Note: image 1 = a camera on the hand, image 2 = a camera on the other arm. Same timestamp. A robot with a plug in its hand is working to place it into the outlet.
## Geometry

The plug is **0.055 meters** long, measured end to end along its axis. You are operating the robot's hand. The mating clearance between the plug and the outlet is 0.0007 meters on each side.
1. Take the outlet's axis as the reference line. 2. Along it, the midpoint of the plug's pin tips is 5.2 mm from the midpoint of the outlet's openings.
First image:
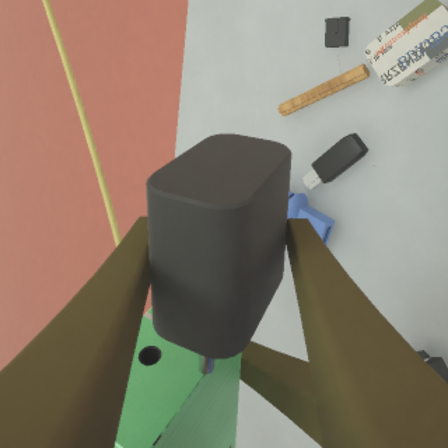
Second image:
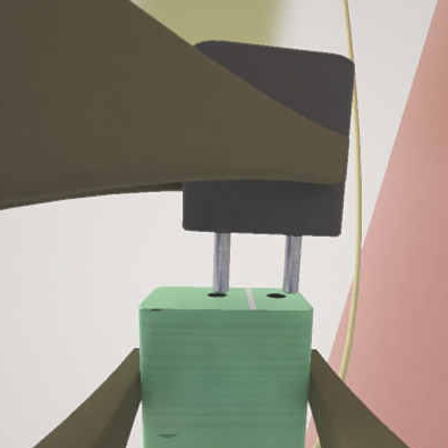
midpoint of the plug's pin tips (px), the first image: [222, 341]
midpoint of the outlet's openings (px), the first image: [171, 331]
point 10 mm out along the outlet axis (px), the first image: [170, 305]
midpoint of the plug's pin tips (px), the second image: [255, 292]
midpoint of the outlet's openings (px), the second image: [246, 295]
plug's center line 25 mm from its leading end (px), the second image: [260, 197]
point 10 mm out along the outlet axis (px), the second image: [247, 264]
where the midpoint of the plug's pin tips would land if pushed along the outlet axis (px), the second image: [255, 311]
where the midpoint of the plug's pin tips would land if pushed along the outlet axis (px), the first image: [221, 355]
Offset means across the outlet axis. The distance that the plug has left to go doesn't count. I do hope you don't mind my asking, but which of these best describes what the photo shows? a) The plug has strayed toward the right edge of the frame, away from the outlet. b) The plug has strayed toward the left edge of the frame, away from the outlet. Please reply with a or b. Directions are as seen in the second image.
a
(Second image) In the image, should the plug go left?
Yes
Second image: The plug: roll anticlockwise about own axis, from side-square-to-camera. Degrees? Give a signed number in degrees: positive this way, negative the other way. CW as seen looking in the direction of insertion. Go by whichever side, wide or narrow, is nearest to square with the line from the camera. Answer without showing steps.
+11
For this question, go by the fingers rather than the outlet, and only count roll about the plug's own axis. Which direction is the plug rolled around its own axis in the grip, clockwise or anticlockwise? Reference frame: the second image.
clockwise
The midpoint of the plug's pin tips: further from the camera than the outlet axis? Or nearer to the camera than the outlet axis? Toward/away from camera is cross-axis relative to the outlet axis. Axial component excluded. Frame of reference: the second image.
nearer
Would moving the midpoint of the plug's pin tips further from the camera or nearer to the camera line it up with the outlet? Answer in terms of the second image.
further
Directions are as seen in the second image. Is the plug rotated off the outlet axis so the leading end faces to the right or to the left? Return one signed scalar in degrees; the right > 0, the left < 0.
-1
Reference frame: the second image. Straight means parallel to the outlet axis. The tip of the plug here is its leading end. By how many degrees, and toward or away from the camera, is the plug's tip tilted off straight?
2 degrees, toward the camera.
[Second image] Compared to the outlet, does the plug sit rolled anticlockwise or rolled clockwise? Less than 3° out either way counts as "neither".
anticlockwise
